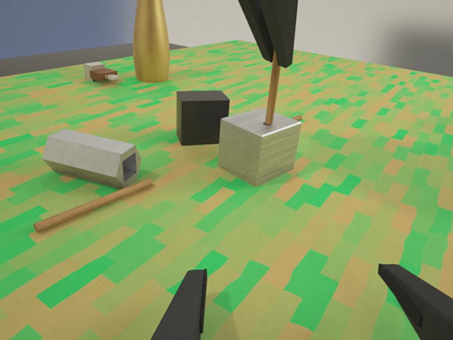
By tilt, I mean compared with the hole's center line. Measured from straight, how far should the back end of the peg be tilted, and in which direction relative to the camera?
11.2°, away from the camera
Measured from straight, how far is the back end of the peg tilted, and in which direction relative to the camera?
11.2°, toward the camera
